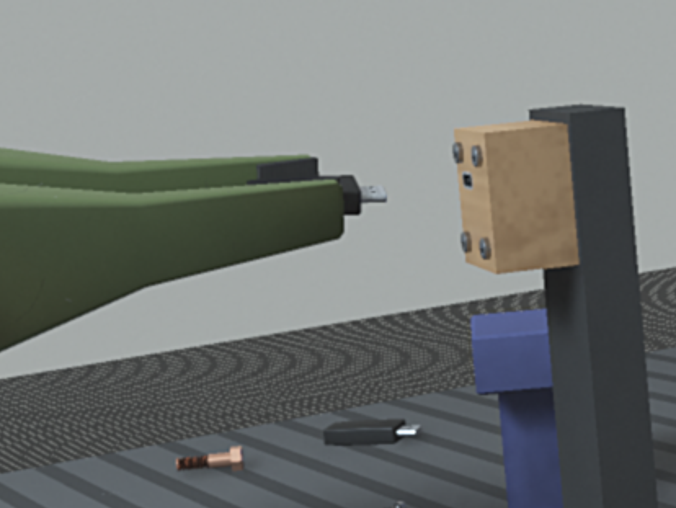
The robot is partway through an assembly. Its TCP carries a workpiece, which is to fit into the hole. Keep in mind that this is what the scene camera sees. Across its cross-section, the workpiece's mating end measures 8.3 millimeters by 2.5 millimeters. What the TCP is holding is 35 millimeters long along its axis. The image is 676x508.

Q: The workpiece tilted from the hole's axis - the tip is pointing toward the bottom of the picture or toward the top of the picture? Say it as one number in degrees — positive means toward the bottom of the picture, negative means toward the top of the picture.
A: +4
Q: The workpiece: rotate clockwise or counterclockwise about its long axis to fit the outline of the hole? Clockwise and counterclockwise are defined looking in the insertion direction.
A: Counterclockwise
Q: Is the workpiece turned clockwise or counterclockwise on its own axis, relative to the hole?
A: Clockwise
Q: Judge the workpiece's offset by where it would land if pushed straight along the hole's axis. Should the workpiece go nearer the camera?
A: Yes
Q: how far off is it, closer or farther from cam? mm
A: farther, 43.8 mm
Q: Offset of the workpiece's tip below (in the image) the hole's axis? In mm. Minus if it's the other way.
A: +1.0
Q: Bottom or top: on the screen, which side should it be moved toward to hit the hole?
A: top
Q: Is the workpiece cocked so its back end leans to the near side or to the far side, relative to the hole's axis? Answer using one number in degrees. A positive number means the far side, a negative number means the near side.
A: +3
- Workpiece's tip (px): [385, 193]
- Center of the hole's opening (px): [467, 180]
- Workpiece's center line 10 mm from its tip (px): [345, 195]
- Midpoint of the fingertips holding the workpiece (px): [329, 195]
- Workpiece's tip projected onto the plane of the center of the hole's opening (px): [427, 189]
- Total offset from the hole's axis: 43.8 mm
